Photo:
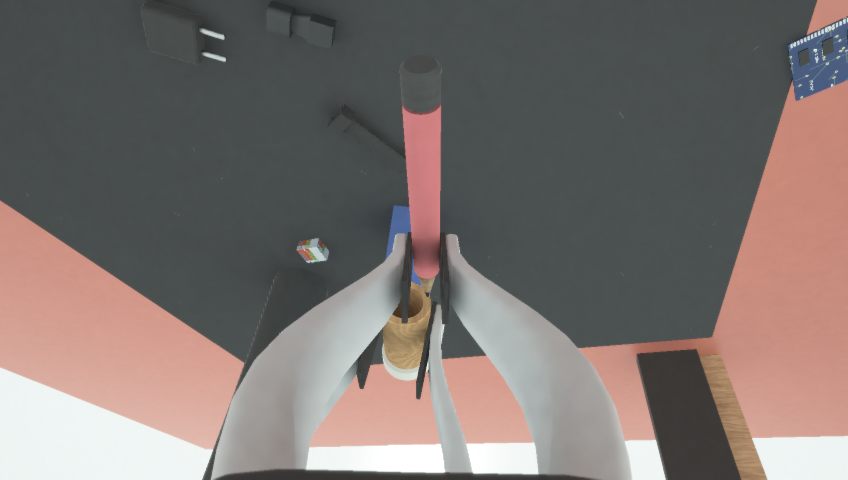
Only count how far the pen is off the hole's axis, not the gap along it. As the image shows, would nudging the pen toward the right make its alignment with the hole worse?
Yes
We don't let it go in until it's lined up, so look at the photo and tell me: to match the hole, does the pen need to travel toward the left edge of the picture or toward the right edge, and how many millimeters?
Toward the left edge, 9.9 mm
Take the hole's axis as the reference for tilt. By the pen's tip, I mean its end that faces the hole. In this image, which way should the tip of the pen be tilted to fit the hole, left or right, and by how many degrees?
Left, 1.8 degrees
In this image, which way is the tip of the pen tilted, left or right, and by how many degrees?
Right, 1.8 degrees
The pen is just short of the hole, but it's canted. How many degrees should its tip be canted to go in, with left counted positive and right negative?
+1.8°
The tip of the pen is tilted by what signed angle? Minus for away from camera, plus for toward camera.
-2.7°
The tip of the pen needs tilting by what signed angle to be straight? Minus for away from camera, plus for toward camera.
+2.7°
